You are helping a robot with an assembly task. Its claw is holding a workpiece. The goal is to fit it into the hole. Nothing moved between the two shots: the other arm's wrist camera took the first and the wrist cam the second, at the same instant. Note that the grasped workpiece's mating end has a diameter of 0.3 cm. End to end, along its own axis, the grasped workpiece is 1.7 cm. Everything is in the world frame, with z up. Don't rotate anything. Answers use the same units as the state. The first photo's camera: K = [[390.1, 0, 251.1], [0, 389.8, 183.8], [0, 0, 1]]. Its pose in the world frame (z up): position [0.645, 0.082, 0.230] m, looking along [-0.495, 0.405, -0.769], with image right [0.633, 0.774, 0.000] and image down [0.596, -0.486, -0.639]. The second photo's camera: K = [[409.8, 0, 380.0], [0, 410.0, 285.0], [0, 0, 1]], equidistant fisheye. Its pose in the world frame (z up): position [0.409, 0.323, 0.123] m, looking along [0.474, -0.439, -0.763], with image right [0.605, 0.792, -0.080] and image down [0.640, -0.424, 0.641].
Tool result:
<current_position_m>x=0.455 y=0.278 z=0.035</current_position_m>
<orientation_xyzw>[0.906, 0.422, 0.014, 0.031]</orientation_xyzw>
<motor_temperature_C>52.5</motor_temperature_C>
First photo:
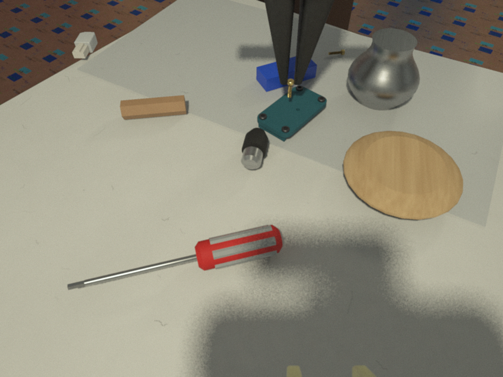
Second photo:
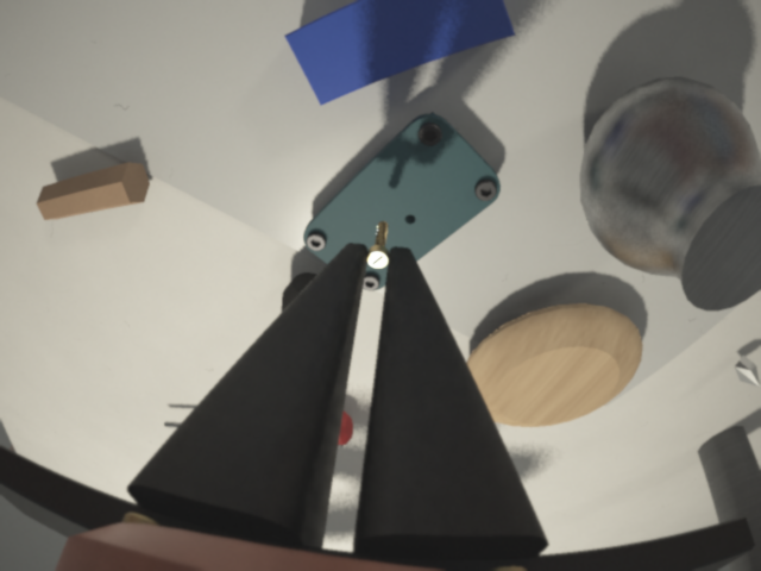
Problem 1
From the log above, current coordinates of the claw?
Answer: x=0.455 y=0.278 z=0.035
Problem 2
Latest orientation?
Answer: [0.906, 0.422, 0.014, 0.031]
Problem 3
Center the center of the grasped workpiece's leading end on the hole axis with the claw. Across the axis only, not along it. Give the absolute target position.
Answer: x=0.463 y=0.282 z=0.035
